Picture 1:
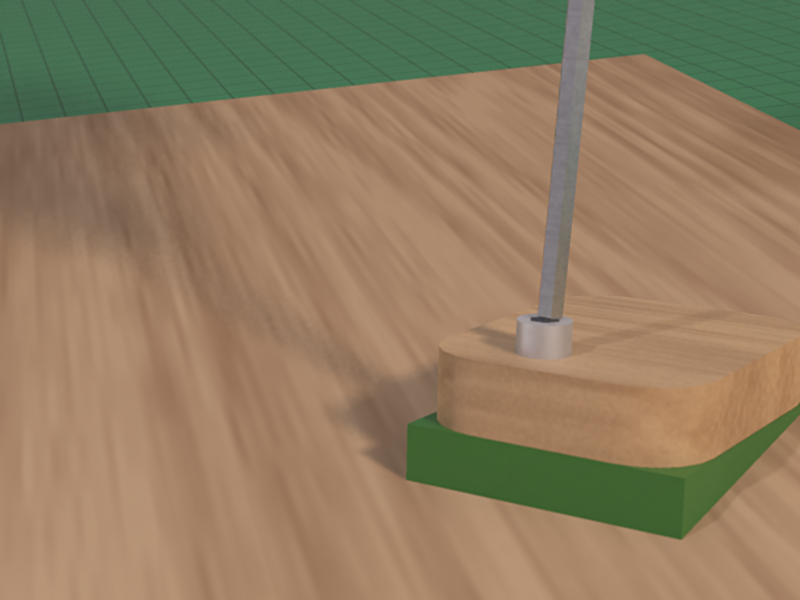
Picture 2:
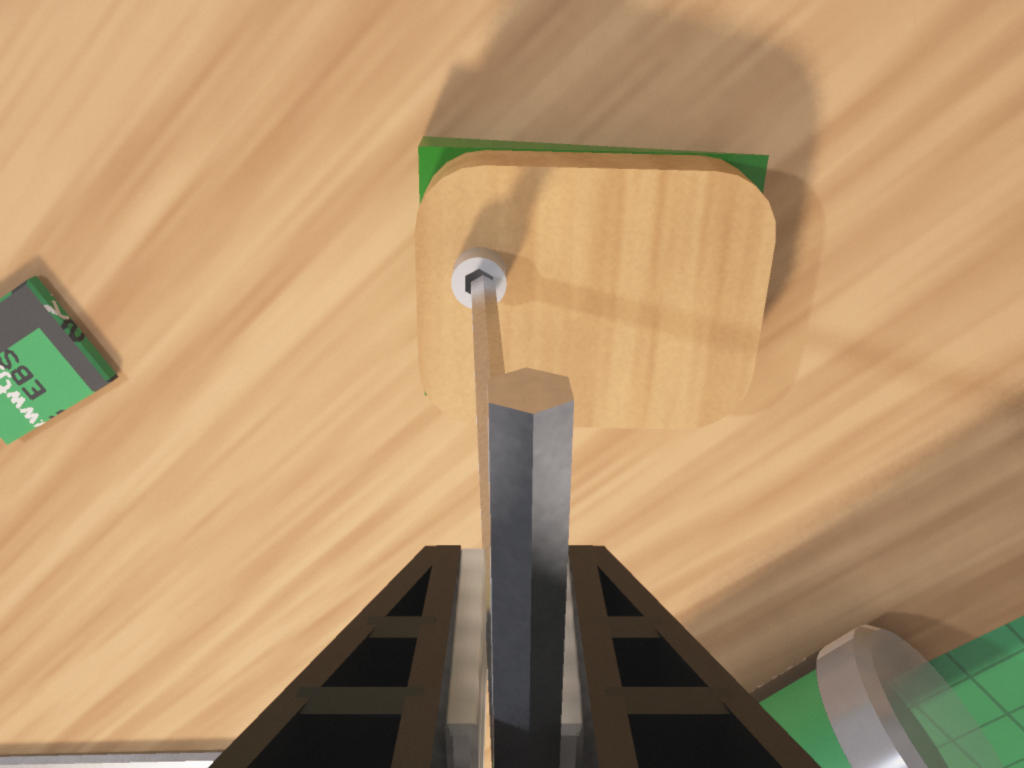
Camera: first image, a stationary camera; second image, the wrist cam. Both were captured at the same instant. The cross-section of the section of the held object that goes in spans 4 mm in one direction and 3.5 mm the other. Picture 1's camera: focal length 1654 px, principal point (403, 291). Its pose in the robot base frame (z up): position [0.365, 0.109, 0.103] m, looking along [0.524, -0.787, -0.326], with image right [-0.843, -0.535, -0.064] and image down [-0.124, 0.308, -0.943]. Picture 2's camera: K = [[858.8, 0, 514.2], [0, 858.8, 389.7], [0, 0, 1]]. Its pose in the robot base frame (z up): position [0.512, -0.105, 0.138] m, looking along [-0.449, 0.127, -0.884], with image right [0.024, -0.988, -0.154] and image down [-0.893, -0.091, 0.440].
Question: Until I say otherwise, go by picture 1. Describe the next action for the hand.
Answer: Tilt the held object's rear end 3.4° left and 2.2° towards the camera, pivoting on its tip. Shift the held object 0.7 mm left. Then guide it straight in.
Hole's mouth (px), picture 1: (544, 319)
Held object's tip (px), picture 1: (549, 317)
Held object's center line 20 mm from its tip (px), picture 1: (563, 176)
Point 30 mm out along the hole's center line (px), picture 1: (552, 105)
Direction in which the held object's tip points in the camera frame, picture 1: [-0.08, 0.98, 0.17]
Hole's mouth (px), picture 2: (478, 283)
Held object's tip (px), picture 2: (483, 287)
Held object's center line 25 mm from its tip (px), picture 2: (489, 366)
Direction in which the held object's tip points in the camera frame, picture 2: [-0.06, -0.48, 0.87]
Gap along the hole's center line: 0.3 mm
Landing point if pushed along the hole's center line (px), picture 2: (483, 286)
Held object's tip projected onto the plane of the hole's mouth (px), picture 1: (549, 319)
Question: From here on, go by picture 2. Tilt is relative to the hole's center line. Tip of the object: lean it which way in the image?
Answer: Right
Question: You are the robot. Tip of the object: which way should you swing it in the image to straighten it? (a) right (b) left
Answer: a
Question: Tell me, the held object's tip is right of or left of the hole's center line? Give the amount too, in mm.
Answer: Right, 0.6 mm
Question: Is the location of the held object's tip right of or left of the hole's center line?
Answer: Right
